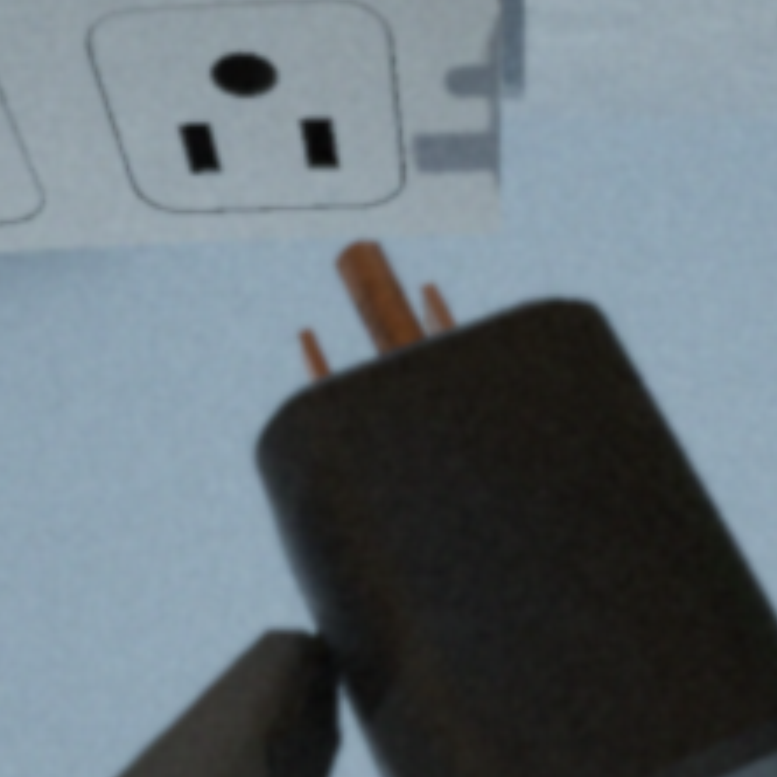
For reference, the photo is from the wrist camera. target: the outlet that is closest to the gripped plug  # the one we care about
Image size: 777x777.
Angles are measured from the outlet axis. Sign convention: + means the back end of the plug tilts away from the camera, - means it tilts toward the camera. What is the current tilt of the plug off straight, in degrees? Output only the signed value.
-6
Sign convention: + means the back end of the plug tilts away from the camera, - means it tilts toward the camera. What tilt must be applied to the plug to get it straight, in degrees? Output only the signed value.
+6
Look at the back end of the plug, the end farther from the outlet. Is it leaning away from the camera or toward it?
Toward it
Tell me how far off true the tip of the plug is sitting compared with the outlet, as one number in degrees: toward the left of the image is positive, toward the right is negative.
23°
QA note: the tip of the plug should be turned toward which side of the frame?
Right
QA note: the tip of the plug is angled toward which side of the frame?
Left
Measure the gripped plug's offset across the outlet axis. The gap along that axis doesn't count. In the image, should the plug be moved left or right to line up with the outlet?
Left
